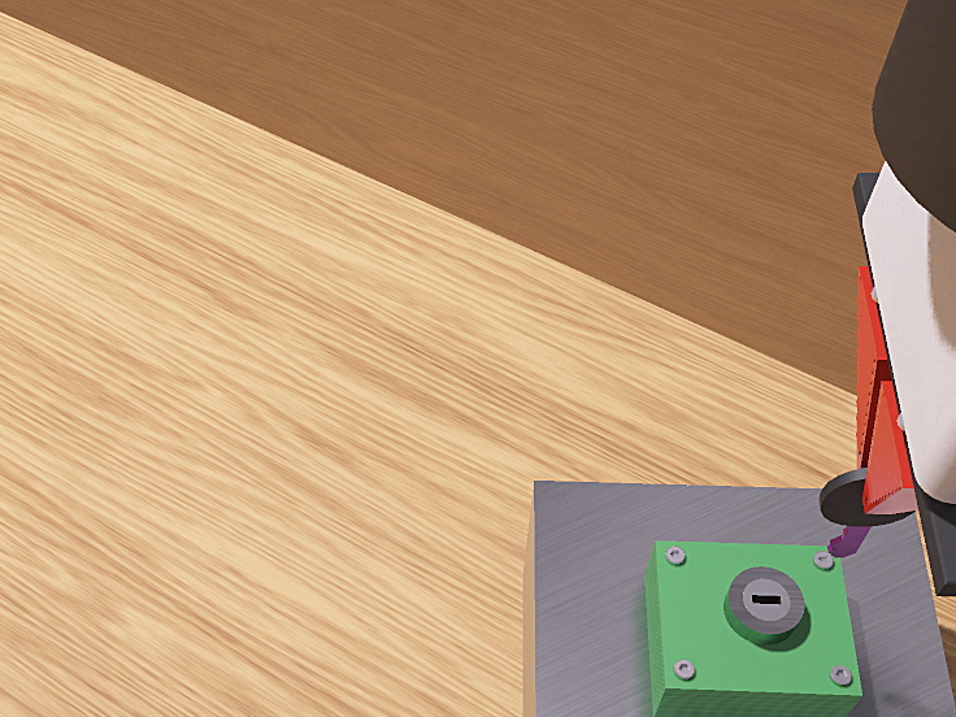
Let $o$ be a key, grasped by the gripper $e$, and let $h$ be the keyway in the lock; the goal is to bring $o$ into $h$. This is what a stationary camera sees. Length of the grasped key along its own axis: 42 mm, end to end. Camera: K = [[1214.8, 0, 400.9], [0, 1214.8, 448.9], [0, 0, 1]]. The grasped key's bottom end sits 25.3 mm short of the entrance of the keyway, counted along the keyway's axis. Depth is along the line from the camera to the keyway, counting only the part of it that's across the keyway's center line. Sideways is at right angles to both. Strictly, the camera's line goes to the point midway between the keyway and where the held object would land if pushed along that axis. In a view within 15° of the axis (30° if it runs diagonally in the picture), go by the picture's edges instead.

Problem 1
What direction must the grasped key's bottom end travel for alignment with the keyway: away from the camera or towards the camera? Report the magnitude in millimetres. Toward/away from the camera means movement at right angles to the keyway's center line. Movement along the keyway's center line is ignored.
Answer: towards, 8.8 mm
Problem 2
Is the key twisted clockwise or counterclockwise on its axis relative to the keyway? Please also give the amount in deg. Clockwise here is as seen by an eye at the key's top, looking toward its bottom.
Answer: 0 degrees
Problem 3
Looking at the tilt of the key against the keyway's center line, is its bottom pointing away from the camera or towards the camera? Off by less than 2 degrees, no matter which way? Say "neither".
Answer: neither
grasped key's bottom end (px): (838, 554)
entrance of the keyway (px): (766, 599)
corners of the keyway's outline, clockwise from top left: (751, 595), (780, 596), (781, 604), (752, 603)
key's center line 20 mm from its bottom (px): (859, 518)
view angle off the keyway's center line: 30 degrees
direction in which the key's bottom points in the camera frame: [0.03, 0.54, 0.84]
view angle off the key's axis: 33 degrees
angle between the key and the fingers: 0 degrees
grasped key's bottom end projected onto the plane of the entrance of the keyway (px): (814, 595)
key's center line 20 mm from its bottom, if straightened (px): (859, 518)
